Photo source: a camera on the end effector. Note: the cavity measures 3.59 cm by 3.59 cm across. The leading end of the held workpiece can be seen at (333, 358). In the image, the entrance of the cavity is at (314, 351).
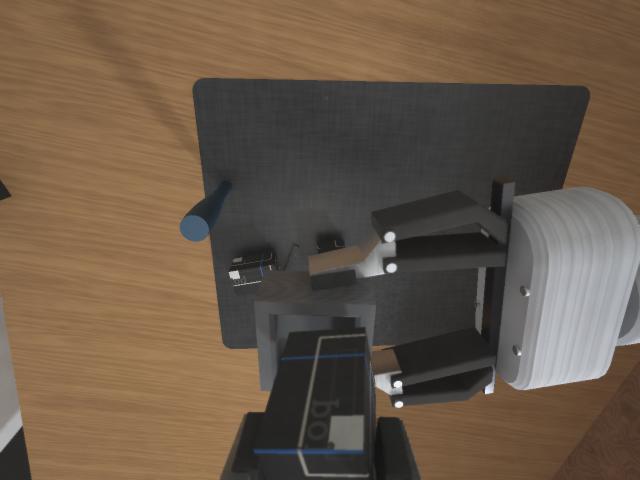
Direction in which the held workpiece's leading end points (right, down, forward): [0.13, -0.44, 0.89]
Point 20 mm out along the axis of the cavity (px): (312, 385)
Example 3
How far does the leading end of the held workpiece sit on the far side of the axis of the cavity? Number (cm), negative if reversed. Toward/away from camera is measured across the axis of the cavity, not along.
-0.3
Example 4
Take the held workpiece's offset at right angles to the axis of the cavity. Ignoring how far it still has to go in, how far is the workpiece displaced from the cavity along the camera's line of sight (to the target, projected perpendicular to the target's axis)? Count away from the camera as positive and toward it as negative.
-3 mm
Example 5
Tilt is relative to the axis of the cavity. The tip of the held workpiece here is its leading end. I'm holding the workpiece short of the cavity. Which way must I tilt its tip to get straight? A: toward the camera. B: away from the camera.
B
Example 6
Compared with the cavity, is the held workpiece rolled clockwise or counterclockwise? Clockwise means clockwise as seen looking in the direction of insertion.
Counterclockwise
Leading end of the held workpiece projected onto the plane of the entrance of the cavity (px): (333, 346)
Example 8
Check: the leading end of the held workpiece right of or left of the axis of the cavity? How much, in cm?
Right, 0.9 cm
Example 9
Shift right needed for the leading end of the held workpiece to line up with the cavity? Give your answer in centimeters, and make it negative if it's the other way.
-0.9
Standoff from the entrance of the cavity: 0.7 cm
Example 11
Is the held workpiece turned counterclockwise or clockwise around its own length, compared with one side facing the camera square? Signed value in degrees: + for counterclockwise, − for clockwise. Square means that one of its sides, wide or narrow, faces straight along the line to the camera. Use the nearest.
+16
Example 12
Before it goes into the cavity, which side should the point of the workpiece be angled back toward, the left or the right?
It should be angled back toward the left.
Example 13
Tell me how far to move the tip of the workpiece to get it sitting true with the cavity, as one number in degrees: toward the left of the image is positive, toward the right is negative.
6°
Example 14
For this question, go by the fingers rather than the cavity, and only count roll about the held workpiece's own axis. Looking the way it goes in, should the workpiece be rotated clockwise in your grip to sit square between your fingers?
Yes
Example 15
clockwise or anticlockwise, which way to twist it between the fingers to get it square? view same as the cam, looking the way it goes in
clockwise
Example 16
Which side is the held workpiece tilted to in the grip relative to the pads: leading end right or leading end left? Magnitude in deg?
Right, 6 deg
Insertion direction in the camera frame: [0.03, -0.40, 0.91]
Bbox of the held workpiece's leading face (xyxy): [290, 327, 374, 385]
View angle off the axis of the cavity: 42 deg
